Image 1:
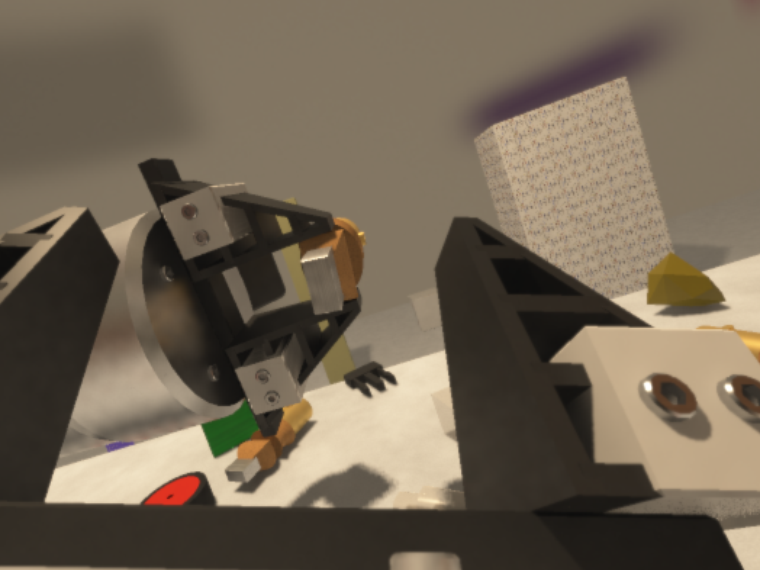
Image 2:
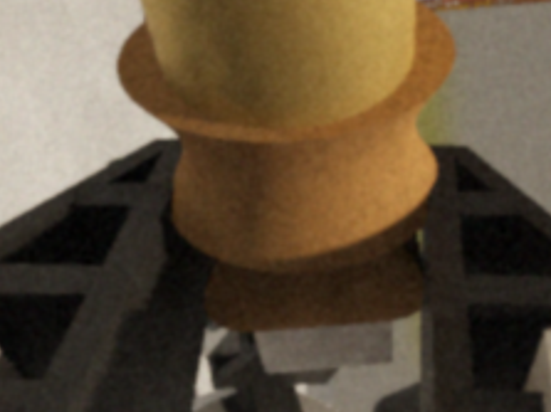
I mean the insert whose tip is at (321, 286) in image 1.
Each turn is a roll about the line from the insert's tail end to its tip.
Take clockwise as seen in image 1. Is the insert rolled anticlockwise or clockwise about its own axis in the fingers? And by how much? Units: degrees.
clockwise, 7 deg

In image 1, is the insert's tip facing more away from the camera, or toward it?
toward

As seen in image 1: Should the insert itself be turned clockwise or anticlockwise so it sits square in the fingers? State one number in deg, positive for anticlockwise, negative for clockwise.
7

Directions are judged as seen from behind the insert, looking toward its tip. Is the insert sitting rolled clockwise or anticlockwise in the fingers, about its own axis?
anticlockwise

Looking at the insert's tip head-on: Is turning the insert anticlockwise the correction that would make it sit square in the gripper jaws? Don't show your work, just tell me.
yes
